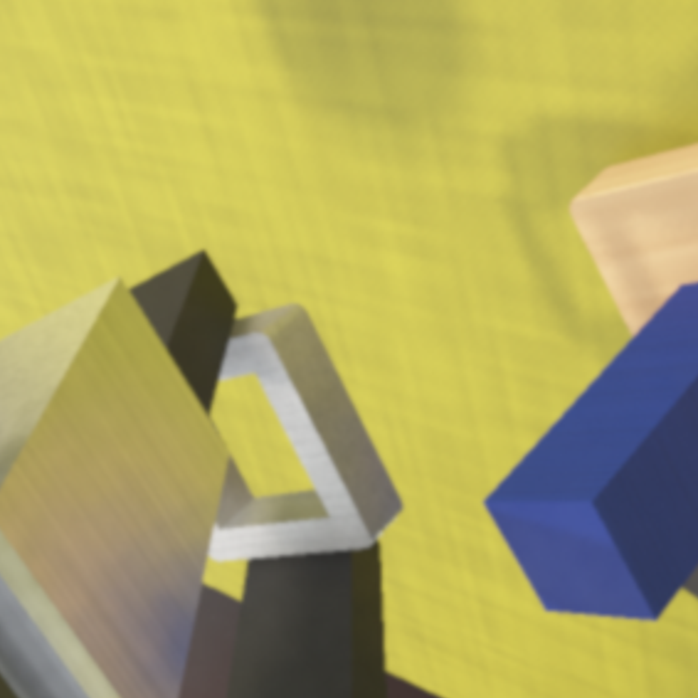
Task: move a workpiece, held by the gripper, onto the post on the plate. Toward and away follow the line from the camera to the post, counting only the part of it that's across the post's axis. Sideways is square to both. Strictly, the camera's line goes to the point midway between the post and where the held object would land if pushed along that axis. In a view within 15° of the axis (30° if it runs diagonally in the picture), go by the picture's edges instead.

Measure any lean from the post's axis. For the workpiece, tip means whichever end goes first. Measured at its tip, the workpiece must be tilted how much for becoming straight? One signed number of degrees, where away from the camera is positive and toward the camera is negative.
-11°

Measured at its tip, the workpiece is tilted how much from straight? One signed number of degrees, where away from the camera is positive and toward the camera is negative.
+11°

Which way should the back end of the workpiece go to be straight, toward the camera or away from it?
Away from the camera, by 11°.

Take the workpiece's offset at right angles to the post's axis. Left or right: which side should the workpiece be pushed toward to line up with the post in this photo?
right
